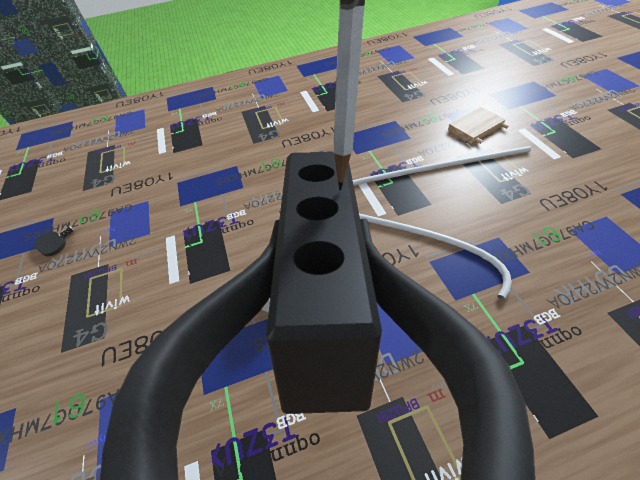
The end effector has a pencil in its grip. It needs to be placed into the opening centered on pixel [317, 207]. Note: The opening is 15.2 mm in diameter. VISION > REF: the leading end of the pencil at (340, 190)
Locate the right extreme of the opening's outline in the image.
(338, 207)
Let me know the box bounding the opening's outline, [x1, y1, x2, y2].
[296, 196, 338, 220]
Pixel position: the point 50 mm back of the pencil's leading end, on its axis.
(349, 38)
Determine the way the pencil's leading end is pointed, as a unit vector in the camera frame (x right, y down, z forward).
[-0.02, 0.74, 0.67]
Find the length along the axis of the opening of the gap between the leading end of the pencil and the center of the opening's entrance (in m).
0.0011 m
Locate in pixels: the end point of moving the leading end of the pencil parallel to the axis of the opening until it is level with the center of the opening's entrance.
(340, 192)
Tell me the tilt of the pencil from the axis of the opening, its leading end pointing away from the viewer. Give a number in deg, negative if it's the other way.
3
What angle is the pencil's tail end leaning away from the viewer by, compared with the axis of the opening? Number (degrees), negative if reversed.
-3
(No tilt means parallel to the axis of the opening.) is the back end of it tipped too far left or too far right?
right
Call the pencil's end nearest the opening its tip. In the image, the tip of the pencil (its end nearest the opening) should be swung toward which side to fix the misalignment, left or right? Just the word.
right
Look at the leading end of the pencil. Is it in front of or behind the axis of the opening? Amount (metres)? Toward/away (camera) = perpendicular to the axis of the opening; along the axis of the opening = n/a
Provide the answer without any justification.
behind, 0.0104 m
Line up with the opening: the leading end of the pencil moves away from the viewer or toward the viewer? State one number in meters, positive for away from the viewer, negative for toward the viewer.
-0.0104
